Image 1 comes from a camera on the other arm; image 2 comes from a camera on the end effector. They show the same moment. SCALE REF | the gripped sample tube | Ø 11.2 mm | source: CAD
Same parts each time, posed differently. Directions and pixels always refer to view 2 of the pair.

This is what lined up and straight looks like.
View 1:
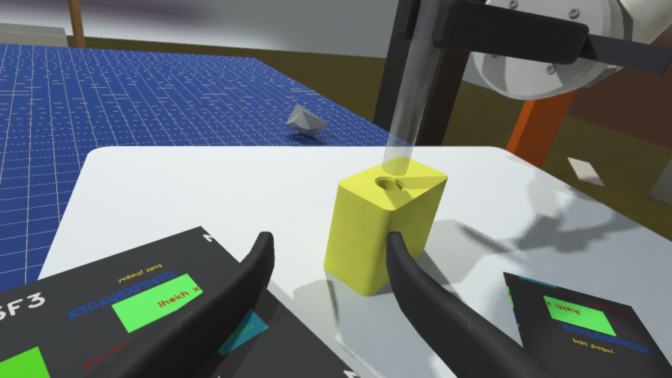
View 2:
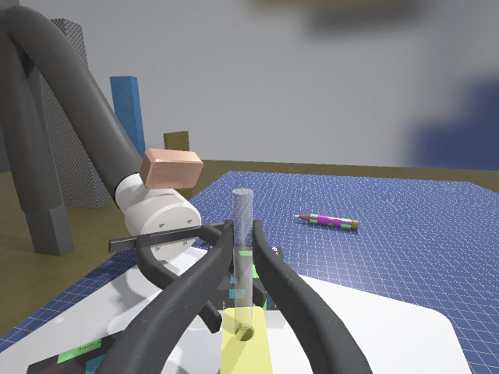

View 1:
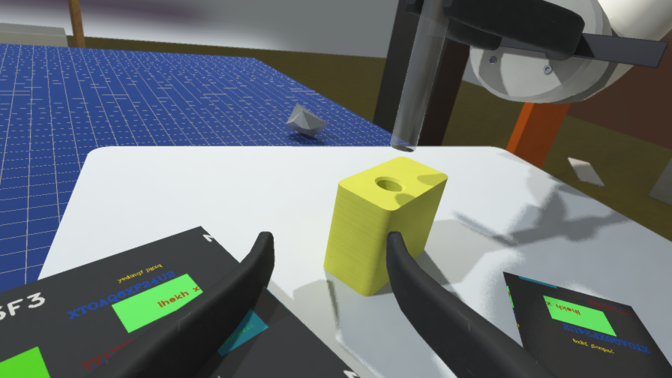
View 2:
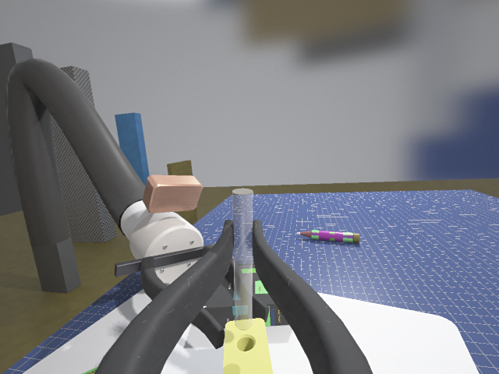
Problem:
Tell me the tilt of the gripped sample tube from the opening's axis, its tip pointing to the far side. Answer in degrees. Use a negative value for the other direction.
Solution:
6.1

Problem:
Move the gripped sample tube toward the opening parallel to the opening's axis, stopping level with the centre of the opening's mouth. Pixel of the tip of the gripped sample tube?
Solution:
(245, 346)

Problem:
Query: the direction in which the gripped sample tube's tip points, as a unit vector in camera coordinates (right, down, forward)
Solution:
[0.00, 0.96, 0.28]

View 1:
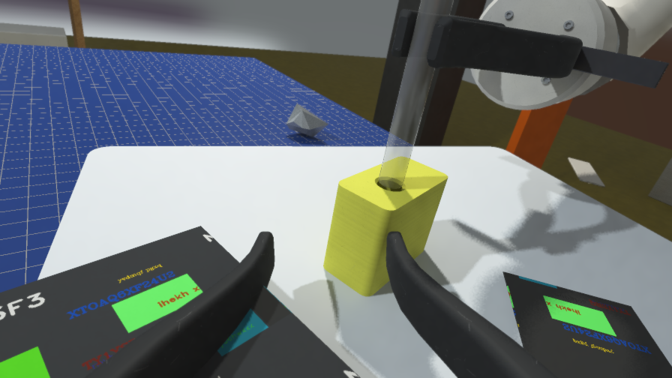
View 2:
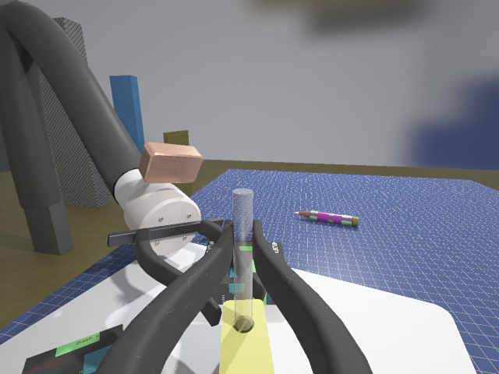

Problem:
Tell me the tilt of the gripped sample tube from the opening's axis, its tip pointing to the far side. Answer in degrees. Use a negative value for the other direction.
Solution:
0.0

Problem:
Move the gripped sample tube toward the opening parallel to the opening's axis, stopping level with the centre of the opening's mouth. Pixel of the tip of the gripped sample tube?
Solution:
(243, 323)

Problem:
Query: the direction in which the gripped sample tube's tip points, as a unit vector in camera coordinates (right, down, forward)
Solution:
[0.00, 0.96, 0.28]

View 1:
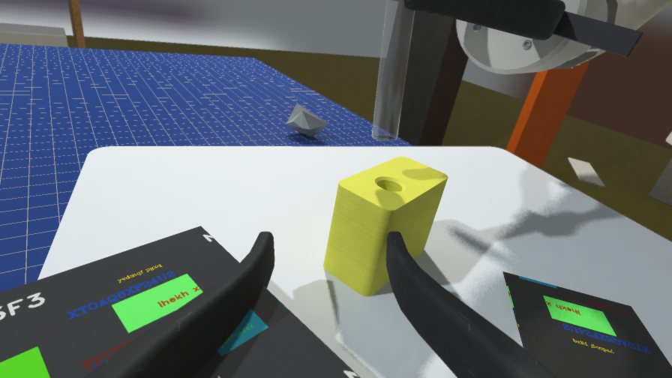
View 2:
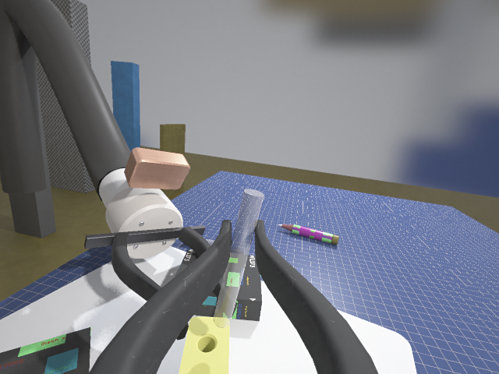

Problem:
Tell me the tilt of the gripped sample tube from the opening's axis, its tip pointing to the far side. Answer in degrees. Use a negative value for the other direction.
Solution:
0.7

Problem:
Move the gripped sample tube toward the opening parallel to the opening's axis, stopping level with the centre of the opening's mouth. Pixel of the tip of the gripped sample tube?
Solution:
(219, 343)

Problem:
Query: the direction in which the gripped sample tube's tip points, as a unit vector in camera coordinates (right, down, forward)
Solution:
[-0.23, 0.93, 0.28]

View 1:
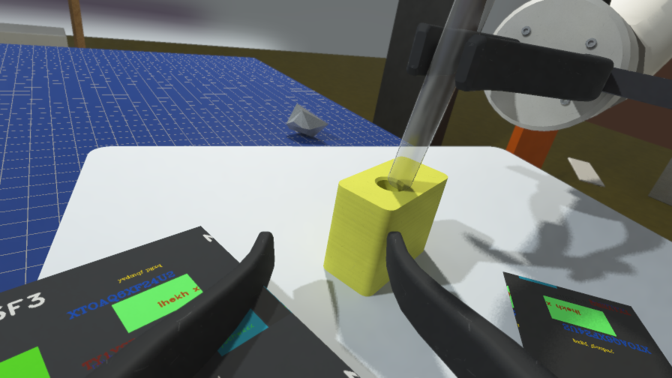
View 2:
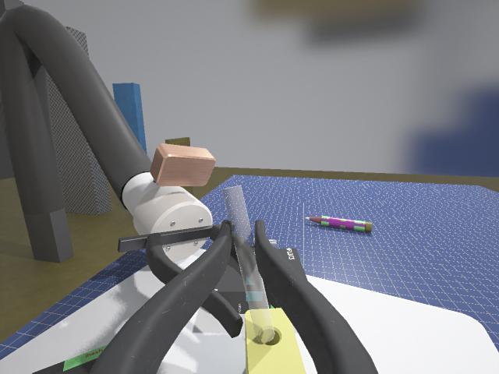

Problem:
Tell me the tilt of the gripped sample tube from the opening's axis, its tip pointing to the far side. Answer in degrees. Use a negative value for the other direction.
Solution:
-11.0

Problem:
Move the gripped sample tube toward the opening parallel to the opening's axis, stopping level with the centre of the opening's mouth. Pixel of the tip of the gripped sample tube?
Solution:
(265, 339)

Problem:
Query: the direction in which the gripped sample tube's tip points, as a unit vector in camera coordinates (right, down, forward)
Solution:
[0.22, 0.97, 0.04]
